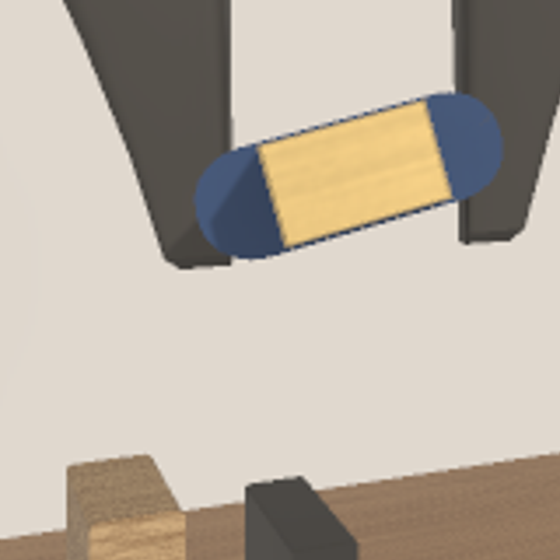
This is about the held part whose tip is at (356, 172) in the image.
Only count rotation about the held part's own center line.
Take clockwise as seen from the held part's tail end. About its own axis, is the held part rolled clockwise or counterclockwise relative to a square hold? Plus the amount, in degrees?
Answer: 13.3 degrees clockwise
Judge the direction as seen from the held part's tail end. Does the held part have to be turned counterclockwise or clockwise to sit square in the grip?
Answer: Counterclockwise
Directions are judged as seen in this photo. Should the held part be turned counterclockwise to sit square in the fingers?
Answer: No
